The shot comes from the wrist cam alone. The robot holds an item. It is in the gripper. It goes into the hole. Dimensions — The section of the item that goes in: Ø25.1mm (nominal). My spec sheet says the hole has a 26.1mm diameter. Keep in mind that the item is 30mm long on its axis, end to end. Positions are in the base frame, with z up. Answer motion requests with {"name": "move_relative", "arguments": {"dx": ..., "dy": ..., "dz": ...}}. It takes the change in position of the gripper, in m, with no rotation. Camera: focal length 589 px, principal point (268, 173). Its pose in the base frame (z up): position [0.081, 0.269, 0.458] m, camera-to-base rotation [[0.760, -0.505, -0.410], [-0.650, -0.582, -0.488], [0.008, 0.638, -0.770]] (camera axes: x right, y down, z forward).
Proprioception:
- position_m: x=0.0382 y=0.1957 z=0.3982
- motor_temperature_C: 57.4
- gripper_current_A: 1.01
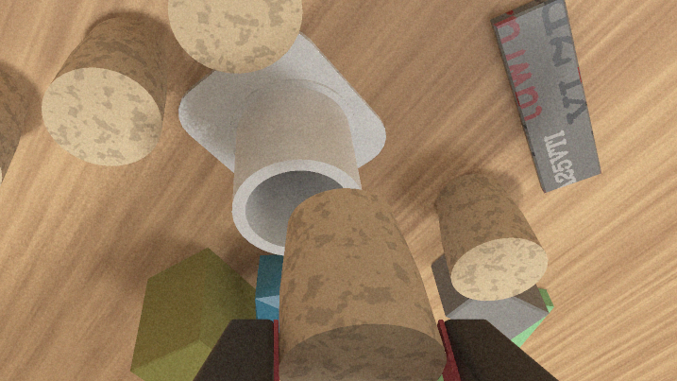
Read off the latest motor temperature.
57.4 C
